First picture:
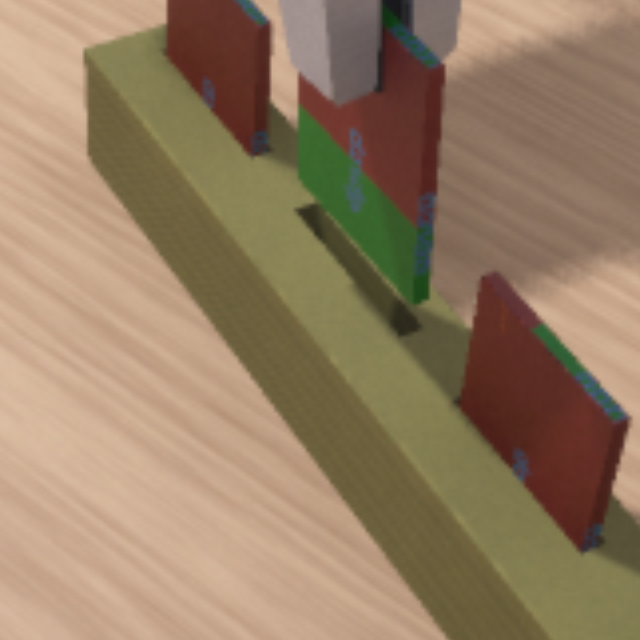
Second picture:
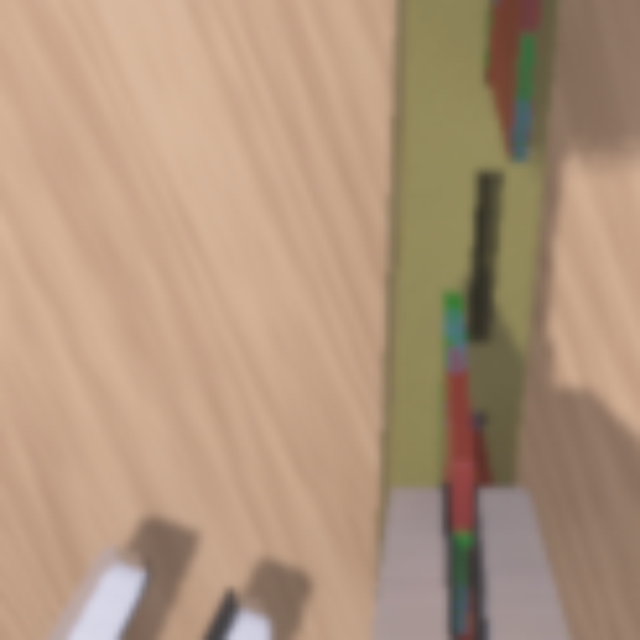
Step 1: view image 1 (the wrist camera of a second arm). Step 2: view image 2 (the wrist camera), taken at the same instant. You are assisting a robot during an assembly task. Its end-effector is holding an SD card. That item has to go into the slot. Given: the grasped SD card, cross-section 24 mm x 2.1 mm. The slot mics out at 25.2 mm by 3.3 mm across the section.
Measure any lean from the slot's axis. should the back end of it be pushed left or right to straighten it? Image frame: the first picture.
right

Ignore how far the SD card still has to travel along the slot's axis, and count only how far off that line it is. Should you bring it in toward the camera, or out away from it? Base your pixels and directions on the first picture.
Out away from it

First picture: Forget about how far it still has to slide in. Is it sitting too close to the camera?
Yes

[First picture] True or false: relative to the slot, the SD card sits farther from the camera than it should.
False
